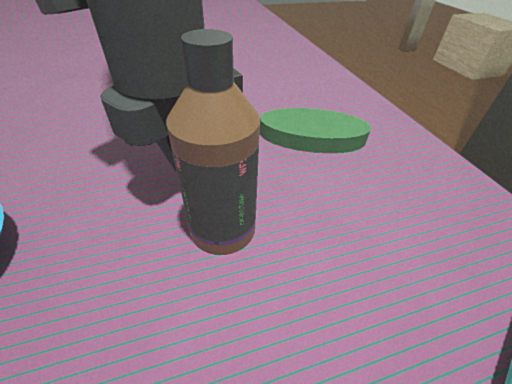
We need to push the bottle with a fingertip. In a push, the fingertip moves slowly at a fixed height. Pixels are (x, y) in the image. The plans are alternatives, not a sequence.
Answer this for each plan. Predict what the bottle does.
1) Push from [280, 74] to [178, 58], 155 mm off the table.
It starts to tip over.
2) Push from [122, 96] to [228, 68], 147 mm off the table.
It starts to tip over.
